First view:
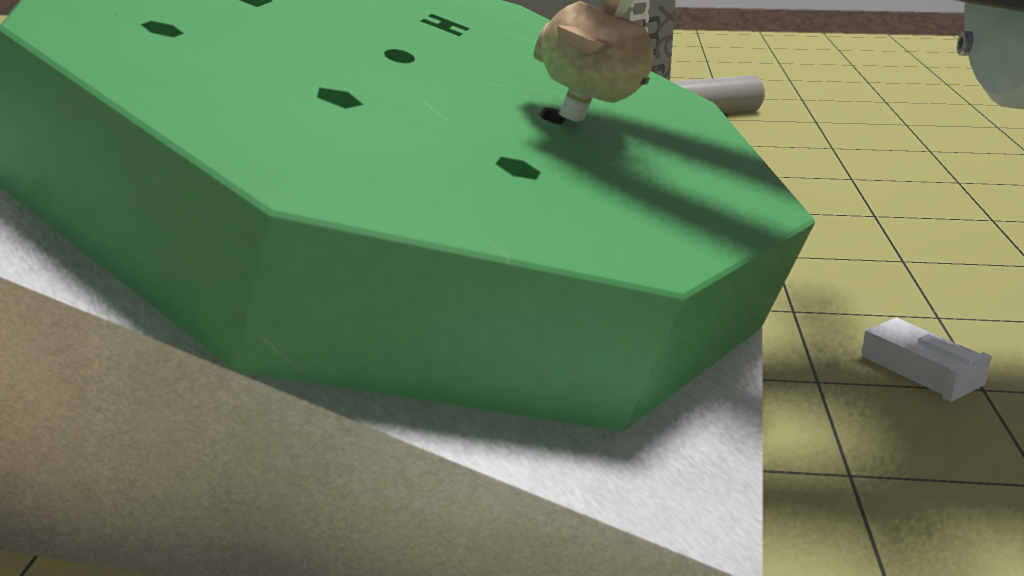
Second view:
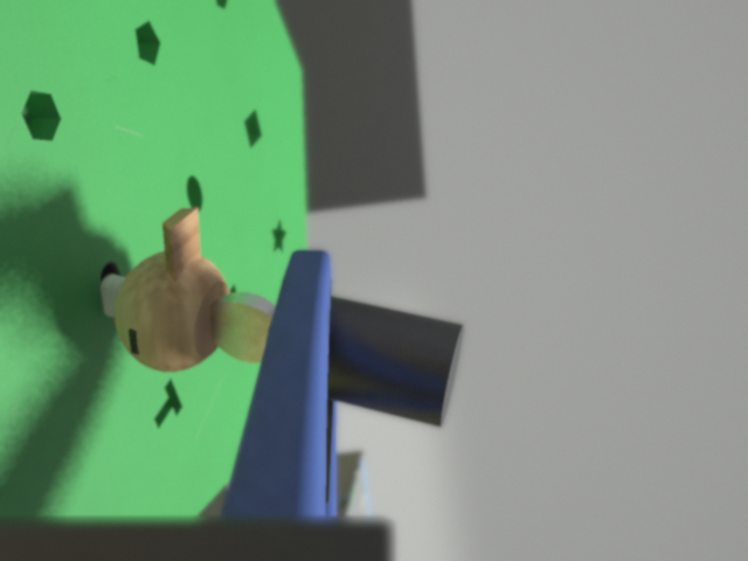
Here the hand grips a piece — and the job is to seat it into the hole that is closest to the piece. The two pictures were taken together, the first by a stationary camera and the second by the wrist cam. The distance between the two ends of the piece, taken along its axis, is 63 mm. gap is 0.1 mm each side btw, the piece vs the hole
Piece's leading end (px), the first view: [571, 116]
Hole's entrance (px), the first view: [553, 115]
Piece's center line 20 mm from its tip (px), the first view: [610, 18]
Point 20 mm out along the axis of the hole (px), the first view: [588, 18]
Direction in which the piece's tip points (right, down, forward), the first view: [-0.36, 0.88, 0.32]
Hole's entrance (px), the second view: [113, 284]
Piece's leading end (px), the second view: [109, 295]
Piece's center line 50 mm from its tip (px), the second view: [374, 357]
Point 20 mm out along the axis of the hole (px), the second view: [210, 292]
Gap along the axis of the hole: 1.2 mm
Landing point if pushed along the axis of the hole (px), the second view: [103, 294]
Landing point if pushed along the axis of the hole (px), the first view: [569, 122]
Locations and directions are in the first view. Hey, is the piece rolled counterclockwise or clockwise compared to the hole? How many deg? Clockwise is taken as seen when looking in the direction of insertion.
Clockwise, 8.7°
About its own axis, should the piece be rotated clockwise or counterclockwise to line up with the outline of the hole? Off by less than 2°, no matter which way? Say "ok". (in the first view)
Counterclockwise
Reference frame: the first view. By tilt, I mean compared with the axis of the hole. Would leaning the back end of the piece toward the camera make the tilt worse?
No
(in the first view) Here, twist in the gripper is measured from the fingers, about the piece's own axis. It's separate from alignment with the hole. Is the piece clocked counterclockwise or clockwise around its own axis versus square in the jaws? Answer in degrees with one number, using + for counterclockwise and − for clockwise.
-14.9
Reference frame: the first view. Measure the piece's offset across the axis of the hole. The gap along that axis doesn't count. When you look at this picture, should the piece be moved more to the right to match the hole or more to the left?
left
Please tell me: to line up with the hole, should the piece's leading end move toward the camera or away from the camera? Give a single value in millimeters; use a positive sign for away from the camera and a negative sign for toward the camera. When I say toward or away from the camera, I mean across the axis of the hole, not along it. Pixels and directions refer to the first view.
0.5
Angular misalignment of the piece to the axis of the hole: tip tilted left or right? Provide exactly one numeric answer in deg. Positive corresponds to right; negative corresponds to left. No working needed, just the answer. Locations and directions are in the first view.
-1.9
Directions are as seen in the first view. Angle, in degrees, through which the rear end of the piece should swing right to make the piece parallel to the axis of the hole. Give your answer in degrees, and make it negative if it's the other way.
-1.9
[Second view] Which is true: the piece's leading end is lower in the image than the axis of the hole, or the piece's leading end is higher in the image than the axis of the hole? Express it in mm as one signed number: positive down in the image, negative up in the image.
2.0
